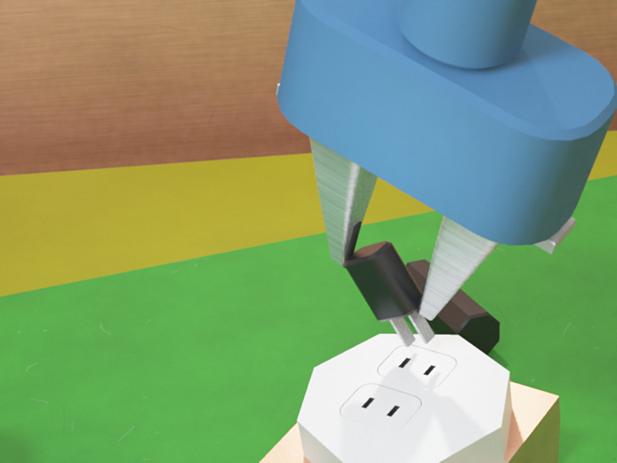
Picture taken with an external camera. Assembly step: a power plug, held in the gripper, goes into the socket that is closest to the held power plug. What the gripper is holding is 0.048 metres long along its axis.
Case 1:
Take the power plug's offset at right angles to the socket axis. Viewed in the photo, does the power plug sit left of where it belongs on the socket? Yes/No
No
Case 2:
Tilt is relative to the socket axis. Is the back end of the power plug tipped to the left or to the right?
left
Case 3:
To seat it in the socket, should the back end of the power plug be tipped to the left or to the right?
right
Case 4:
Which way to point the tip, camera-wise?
Away from the camera.
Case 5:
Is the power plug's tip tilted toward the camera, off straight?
Yes.
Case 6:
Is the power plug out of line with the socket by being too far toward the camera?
No
